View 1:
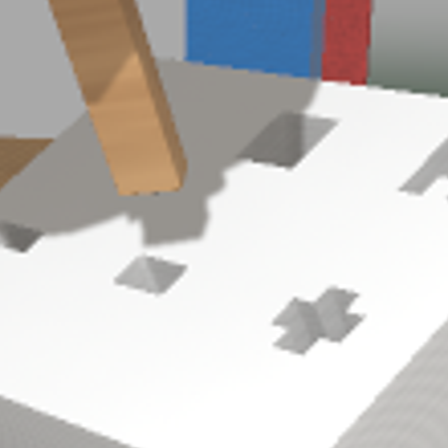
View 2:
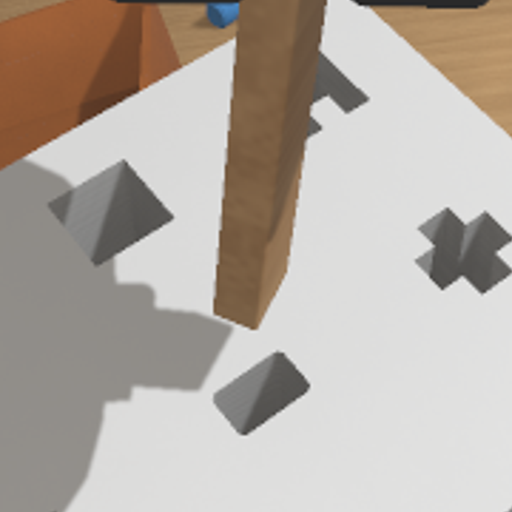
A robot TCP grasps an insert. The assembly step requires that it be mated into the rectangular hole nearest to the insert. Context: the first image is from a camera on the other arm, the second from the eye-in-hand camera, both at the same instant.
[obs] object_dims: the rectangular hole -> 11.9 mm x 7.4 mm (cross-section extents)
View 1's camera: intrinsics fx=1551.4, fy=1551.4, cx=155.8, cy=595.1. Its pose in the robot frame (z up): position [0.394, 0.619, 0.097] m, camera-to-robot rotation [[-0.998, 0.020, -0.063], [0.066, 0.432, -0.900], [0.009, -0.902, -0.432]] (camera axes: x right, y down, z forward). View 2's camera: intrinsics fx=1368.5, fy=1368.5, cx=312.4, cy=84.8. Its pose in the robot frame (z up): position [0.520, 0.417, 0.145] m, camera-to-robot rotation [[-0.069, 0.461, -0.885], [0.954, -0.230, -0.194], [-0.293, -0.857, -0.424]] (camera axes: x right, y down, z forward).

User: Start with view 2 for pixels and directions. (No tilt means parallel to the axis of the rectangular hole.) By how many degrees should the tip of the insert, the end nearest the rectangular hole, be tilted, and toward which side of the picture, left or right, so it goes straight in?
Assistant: 5° to the right
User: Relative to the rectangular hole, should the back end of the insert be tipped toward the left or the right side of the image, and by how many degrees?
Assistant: Toward the left side, 5 degrees
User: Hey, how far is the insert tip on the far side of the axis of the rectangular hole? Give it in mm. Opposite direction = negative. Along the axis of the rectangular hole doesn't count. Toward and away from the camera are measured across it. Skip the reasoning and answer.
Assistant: 7
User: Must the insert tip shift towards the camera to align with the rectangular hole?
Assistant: yes
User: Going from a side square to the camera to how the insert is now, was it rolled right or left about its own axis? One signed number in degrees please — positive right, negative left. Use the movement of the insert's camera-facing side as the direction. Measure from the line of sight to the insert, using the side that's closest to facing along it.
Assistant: -18
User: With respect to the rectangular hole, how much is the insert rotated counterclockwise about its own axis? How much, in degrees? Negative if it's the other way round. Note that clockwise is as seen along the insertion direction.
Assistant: 30
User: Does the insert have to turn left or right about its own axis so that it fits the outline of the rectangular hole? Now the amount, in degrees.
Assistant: left, 30°
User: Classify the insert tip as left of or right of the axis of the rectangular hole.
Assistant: left
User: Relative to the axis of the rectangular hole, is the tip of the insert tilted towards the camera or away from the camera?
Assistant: towards
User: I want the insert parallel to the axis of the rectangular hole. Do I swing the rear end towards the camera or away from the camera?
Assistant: towards
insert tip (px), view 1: [154, 182]
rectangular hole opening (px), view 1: [150, 274]
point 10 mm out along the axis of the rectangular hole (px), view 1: [127, 226]
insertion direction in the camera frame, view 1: [0.36, 0.64, 0.68]
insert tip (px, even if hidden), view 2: [250, 292]
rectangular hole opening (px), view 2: [261, 392]
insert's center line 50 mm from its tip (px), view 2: [283, 8]
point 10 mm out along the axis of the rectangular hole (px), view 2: [260, 356]
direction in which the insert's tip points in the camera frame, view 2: [-0.10, 0.69, 0.72]
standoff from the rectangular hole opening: 15 mm
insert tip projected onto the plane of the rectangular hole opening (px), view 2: [251, 348]
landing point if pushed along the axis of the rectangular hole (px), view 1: [185, 254]
